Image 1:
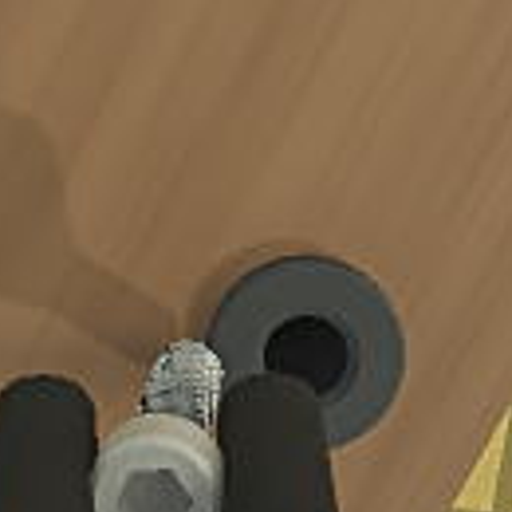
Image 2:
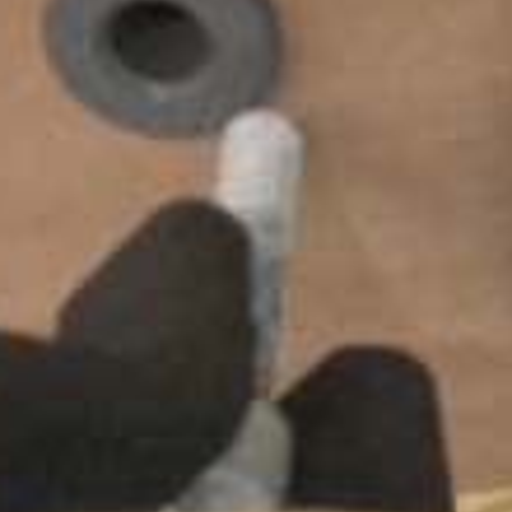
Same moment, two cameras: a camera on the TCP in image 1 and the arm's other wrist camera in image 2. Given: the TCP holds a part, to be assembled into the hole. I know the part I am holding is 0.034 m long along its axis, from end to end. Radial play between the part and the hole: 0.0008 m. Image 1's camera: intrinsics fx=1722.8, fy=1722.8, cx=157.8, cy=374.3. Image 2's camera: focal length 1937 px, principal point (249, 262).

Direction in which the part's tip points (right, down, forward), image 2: [0.11, -0.71, 0.70]
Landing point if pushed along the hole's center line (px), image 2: (267, 129)
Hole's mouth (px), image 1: (306, 360)
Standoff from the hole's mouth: 1.2 mm
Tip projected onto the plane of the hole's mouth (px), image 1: (187, 369)
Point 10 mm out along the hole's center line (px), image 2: (126, 132)
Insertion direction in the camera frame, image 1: [0.00, -0.26, 0.96]
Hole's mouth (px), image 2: (155, 49)
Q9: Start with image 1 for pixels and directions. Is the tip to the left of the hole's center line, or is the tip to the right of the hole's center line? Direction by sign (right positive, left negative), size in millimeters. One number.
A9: -10.4
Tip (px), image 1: (187, 372)
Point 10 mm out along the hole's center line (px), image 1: (317, 391)
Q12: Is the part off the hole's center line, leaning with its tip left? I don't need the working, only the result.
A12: No
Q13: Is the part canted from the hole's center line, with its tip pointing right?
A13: Yes
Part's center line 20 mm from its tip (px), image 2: (233, 337)
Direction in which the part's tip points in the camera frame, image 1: [0.08, -0.26, 0.96]
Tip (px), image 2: (264, 139)
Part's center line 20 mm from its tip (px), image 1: (169, 440)
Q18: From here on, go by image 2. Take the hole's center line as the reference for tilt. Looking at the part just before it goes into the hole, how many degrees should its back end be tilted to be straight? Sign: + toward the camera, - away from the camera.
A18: +2°
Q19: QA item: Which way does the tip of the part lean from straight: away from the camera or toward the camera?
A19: The tip leans 2° toward the camera.
